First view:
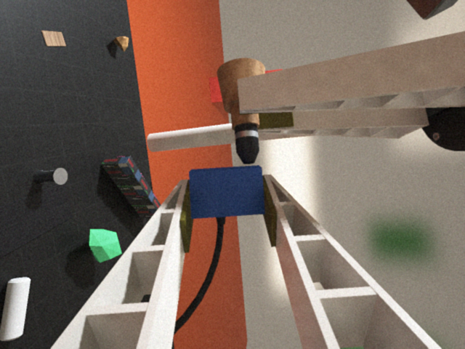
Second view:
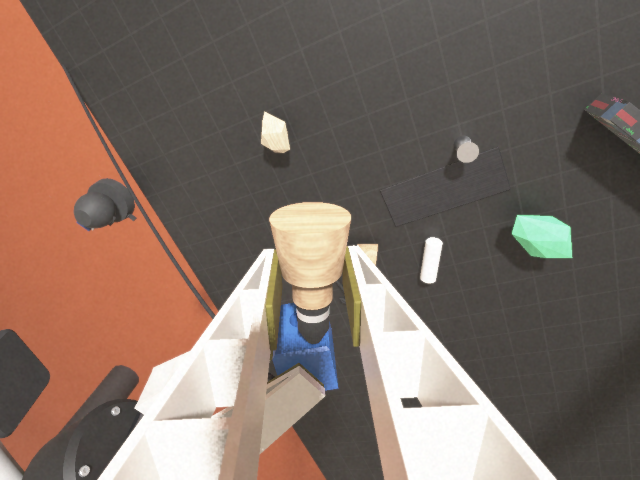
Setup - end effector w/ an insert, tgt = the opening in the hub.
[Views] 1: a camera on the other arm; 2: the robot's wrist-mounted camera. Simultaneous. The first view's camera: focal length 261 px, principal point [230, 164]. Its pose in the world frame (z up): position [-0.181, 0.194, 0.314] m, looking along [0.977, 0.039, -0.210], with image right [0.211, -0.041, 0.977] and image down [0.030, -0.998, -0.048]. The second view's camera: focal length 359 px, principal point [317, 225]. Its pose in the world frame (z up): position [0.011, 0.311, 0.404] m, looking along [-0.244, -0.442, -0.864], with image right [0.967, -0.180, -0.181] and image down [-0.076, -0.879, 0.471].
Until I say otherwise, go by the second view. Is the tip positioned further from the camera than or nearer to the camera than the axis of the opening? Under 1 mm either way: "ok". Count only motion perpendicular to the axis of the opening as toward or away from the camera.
Nearer

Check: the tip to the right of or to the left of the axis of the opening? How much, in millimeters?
Right, 2.3 mm

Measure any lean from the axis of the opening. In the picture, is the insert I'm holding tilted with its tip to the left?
Yes
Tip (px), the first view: [248, 163]
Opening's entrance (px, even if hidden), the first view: [217, 168]
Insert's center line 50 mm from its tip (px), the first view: [241, 83]
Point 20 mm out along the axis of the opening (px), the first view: [215, 132]
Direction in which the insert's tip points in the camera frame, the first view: [0.07, 0.98, -0.20]
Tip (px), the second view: [313, 338]
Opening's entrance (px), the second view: [303, 317]
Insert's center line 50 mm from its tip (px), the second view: [310, 234]
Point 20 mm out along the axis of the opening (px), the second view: [295, 283]
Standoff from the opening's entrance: 2.0 mm
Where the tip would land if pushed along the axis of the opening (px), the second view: [314, 342]
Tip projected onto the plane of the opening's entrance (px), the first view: [249, 166]
